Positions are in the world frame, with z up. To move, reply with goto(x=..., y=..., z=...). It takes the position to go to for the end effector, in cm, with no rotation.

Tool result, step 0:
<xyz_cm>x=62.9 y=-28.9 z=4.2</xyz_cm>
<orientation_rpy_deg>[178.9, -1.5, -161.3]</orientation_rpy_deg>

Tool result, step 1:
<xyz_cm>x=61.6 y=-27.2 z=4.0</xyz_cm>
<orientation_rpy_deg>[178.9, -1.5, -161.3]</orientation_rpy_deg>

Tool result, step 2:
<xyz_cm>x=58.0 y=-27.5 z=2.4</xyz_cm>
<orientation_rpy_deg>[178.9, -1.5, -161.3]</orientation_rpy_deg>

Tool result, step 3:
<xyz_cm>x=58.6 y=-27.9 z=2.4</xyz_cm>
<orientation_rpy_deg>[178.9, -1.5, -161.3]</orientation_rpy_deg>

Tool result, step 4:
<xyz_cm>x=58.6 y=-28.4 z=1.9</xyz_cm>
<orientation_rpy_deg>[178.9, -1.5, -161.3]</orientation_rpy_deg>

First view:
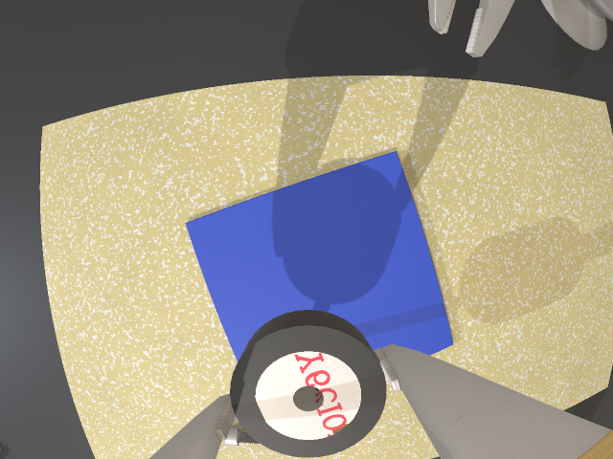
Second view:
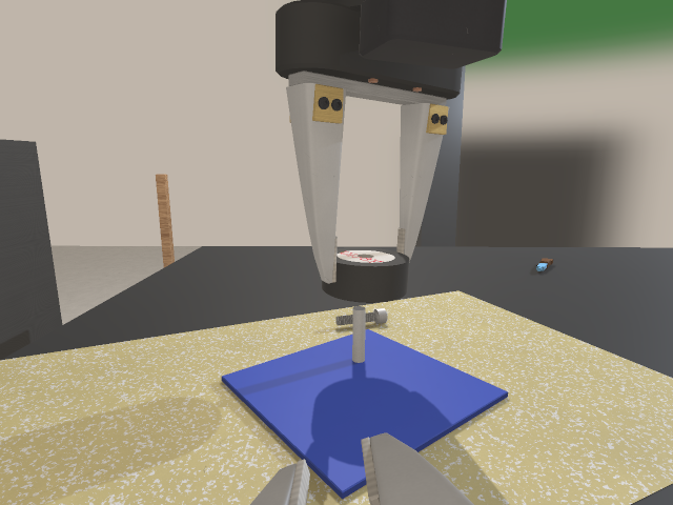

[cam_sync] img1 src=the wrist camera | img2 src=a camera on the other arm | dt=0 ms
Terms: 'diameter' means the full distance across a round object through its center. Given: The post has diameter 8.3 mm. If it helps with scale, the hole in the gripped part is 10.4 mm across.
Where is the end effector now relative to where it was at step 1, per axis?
x=-3.0 y=-1.2 z=-2.1
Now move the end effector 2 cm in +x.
goto(x=60.6, y=-28.4, z=1.9)
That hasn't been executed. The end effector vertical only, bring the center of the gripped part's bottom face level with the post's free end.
goto(x=58.6, y=-28.4, z=0.5)
